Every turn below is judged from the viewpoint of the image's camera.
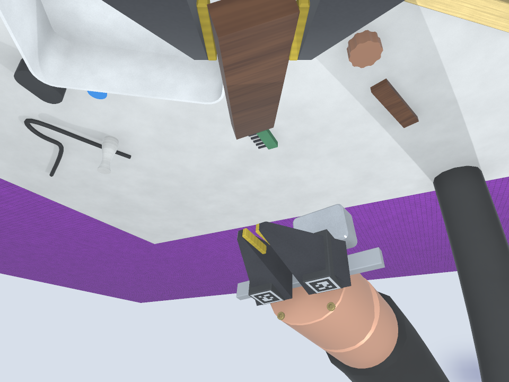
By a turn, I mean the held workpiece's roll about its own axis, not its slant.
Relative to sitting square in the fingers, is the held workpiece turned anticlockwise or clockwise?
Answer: Anticlockwise
